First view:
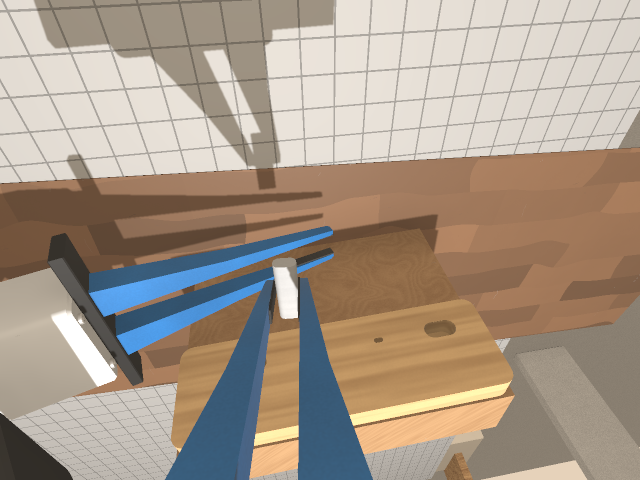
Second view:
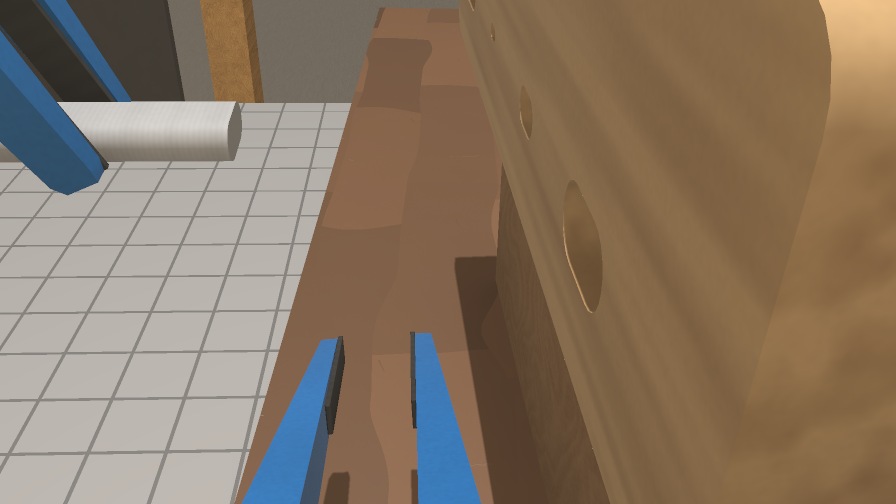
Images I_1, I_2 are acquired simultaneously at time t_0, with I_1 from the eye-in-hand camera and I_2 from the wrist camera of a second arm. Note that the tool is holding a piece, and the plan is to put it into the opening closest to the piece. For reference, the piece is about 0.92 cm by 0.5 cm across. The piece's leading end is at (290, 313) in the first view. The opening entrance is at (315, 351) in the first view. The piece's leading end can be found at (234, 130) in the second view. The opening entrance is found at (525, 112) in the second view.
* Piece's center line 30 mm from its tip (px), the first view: (284, 266)
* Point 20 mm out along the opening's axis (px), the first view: (312, 329)
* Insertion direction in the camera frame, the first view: [0.07, 0.74, 0.67]
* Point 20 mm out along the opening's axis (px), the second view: (377, 115)
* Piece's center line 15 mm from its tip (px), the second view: (109, 131)
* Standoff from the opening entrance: 37.4 mm
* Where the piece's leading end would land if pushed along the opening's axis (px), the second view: (538, 123)
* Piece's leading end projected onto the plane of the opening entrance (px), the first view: (299, 358)

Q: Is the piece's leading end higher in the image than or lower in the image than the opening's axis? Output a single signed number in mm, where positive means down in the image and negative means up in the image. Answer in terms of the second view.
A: 1.5

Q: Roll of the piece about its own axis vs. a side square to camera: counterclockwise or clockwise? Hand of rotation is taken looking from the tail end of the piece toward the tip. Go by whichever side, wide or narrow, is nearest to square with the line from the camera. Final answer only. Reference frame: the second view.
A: Clockwise

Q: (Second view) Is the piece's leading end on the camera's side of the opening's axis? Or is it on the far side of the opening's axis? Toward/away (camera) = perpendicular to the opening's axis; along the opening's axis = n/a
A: Camera's side

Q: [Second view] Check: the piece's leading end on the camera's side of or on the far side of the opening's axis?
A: Camera's side

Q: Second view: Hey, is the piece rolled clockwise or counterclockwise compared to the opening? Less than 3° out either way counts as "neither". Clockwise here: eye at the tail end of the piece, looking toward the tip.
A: Clockwise

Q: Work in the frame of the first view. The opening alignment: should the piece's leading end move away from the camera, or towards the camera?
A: Away

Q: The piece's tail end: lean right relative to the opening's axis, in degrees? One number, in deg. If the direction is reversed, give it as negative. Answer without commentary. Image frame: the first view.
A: 2

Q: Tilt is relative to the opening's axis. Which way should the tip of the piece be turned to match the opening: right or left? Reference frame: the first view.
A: Right
